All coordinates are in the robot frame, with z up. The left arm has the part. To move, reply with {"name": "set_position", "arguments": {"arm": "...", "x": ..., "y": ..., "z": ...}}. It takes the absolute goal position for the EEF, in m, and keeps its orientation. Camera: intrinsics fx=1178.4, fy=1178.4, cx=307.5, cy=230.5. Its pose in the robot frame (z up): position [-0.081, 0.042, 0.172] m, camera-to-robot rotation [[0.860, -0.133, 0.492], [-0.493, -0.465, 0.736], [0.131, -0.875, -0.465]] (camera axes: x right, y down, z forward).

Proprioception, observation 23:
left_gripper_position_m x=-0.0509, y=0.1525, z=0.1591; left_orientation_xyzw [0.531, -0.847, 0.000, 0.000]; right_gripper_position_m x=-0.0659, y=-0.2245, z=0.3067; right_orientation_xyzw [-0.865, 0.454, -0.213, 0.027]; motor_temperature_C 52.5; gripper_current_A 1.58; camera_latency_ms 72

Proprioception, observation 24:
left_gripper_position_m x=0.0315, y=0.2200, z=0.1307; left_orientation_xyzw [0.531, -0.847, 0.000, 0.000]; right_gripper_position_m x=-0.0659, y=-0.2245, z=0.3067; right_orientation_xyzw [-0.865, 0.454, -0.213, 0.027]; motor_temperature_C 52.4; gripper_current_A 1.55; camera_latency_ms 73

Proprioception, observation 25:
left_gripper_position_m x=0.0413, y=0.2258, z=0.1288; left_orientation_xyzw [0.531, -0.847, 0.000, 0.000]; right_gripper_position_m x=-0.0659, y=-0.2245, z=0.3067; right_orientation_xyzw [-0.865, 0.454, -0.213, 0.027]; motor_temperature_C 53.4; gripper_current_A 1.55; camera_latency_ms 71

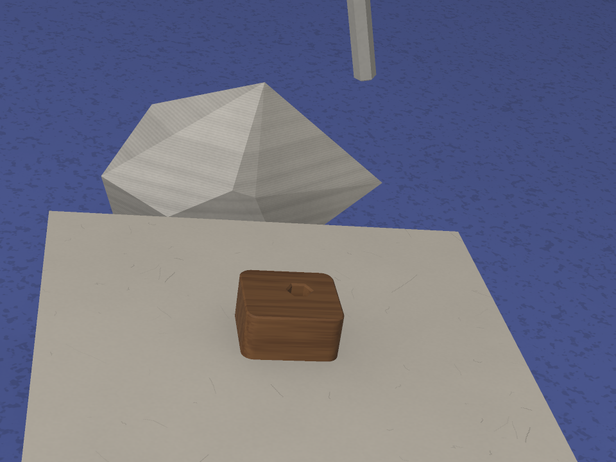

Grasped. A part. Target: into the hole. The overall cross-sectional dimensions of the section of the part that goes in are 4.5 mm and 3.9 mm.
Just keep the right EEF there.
{"name": "set_position", "arguments": {"arm": "right", "x": -0.0659, "y": -0.2245, "z": 0.3067}}
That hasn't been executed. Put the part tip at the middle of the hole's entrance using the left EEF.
{"name": "set_position", "arguments": {"arm": "left", "x": 0.0300, "y": 0.2209, "z": 0.0838}}
